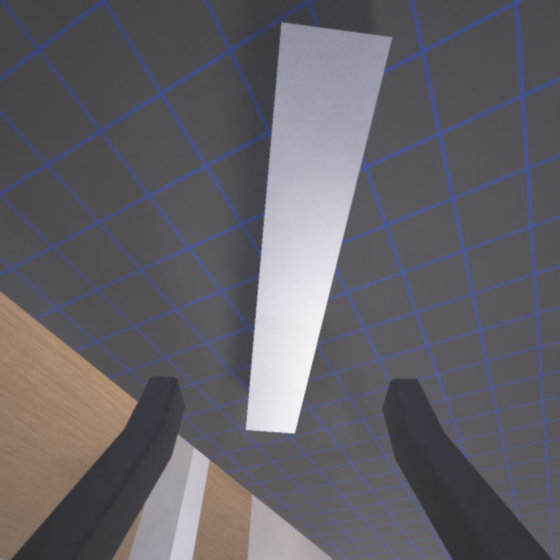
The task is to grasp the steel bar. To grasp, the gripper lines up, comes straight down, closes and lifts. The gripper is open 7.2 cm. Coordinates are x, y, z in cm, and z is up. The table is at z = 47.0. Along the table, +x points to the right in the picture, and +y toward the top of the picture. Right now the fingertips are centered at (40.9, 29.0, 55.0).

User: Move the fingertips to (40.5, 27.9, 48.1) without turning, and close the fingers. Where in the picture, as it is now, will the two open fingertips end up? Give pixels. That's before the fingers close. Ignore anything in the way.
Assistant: (209, 295) and (343, 295)

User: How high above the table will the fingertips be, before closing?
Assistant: 1.1 cm

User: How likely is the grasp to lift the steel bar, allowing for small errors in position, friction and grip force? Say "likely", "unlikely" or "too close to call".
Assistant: too close to call

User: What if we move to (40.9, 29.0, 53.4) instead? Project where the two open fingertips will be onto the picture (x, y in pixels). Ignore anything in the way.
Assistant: (192, 357) and (375, 358)

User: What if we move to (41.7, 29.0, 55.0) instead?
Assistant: (204, 393) and (408, 395)

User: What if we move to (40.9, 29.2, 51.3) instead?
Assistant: (201, 317) and (366, 318)

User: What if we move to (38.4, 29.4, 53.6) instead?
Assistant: (125, 354) and (313, 356)

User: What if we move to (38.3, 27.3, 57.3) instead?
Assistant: (96, 482) and (314, 485)

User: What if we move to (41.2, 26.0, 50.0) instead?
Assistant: (220, 346) and (358, 347)
